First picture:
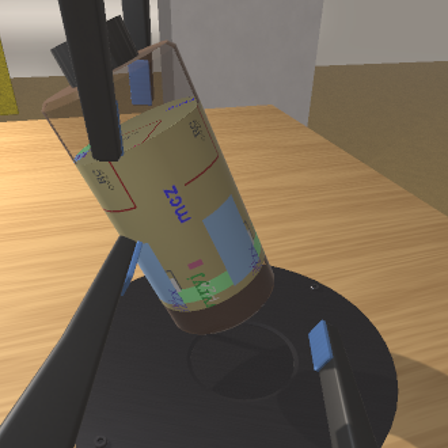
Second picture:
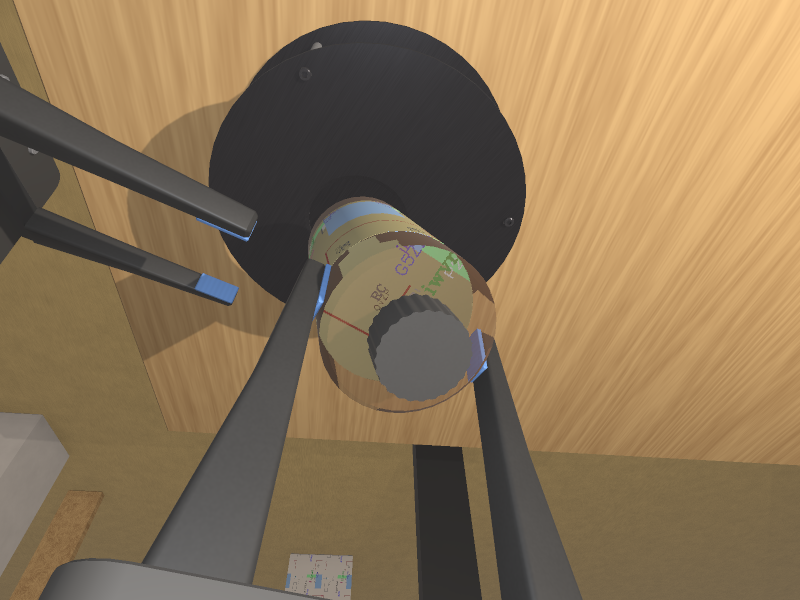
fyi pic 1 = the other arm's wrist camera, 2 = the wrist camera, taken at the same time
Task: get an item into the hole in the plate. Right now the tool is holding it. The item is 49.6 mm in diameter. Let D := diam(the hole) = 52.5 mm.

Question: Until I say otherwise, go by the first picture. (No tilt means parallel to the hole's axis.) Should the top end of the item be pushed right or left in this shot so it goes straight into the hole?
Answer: Right.
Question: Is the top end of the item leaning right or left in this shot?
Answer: Left.
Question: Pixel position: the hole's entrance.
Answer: (242, 356)
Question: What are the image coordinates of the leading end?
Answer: (224, 297)
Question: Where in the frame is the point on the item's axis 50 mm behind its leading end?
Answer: (175, 204)
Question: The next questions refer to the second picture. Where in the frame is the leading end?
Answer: (361, 249)
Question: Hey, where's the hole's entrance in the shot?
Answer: (356, 223)
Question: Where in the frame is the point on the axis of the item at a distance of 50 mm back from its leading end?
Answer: (379, 280)
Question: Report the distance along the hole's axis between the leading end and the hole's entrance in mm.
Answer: 37.9 mm
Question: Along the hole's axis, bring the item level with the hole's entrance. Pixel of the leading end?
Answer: (364, 208)
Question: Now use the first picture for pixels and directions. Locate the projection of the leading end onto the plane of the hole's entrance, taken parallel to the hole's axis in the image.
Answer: (222, 356)
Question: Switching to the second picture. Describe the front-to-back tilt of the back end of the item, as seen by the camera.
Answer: Leaning toward the camera
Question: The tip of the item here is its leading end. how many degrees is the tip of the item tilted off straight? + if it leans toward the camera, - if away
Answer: -22°
